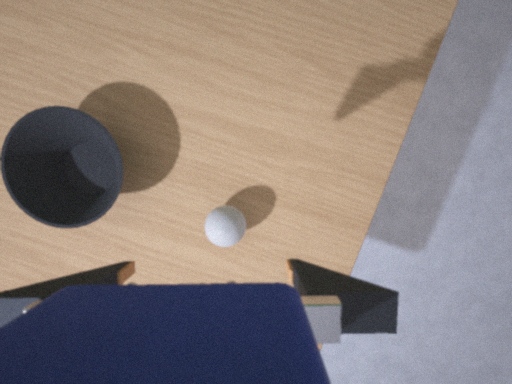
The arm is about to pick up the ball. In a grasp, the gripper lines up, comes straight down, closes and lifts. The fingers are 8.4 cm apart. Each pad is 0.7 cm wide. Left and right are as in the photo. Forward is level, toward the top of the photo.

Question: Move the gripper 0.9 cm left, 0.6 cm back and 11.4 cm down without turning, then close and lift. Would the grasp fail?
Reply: No

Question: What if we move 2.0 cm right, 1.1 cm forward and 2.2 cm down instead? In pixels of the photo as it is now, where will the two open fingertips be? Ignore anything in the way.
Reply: [183, 235] and [313, 233]

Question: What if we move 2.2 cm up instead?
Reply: [111, 286] and [292, 284]

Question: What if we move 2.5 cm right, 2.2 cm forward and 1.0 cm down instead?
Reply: [185, 223] and [327, 221]

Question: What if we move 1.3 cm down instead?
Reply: [146, 257] and [283, 255]
